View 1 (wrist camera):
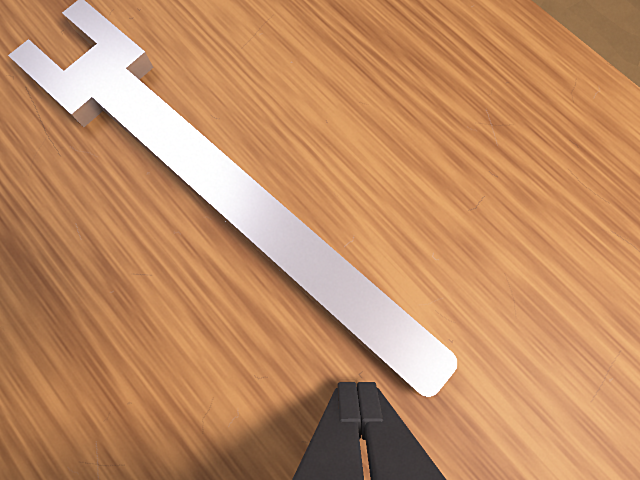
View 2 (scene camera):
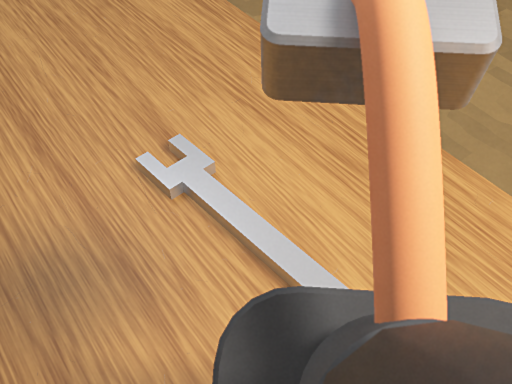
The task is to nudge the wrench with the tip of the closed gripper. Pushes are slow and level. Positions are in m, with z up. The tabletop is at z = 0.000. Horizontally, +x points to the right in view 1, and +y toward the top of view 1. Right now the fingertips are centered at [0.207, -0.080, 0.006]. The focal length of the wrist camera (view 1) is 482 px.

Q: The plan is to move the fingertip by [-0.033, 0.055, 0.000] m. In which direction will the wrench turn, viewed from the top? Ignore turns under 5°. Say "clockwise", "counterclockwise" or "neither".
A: counterclockwise

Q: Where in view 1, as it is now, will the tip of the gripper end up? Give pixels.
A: [258, 224]

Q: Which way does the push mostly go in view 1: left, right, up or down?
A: up

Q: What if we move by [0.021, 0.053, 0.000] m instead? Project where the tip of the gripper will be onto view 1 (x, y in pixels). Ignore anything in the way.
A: [413, 231]
